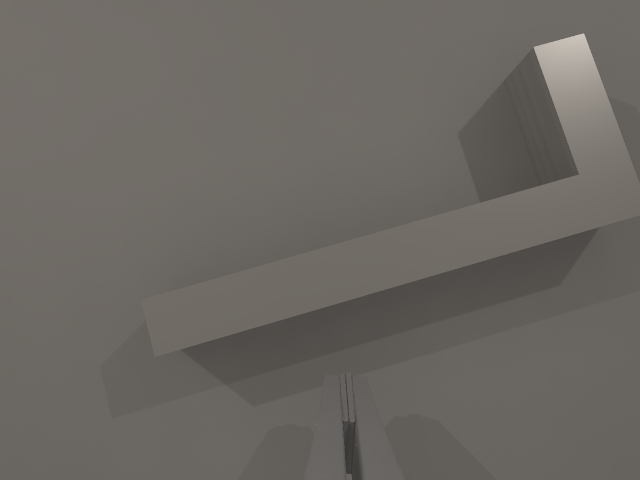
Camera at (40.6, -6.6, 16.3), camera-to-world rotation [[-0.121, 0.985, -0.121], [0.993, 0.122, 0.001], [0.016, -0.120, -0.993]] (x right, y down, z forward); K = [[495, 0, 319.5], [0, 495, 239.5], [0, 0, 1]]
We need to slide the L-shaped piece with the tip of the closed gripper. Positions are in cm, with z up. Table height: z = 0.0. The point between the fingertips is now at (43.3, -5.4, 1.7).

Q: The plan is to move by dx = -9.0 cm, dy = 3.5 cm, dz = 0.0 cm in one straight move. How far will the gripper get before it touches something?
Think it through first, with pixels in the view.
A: Path of the gripper's tip: (343, 397) to (490, 112)
Height above the table: 1.7 cm to 1.7 cm
After 2.5 cm, a finger hits the L-shaped piece at (367, 294).
Answer: About 2.5 cm

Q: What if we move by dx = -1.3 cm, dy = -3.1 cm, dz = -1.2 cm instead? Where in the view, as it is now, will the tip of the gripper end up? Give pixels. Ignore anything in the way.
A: (247, 336)

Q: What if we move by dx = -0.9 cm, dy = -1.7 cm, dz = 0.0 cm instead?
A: (287, 359)

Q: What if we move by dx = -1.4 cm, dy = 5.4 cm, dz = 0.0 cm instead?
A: (534, 369)

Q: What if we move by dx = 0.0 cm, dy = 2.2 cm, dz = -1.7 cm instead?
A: (409, 395)

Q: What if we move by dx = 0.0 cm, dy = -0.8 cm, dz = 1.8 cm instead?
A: (314, 407)
